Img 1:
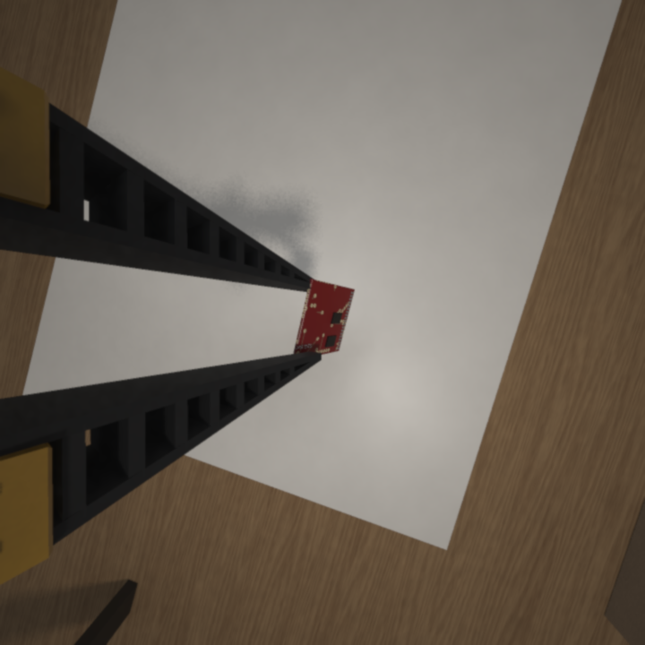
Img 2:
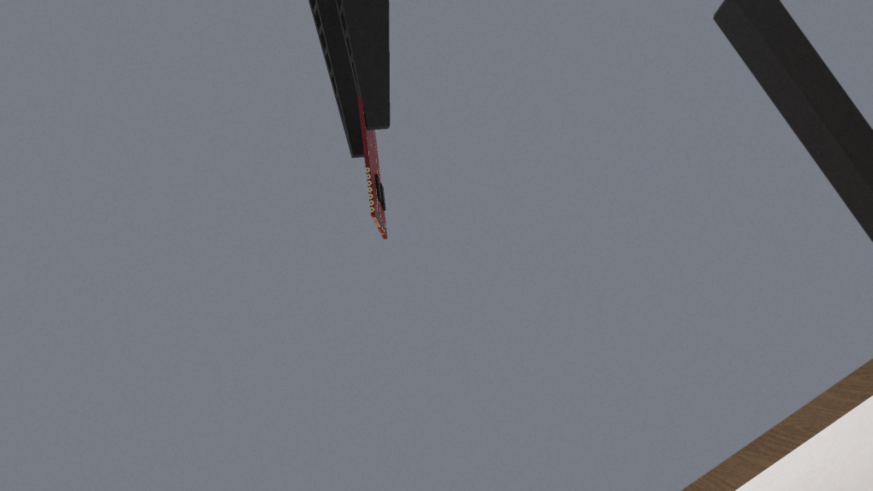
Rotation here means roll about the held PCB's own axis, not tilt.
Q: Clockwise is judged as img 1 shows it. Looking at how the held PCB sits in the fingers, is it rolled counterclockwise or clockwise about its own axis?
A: Clockwise
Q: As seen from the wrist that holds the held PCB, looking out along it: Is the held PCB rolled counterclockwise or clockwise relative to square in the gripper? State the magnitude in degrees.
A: Clockwise, 16 degrees
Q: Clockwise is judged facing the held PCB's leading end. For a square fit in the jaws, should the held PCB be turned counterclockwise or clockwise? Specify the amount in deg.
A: Clockwise, 16 degrees
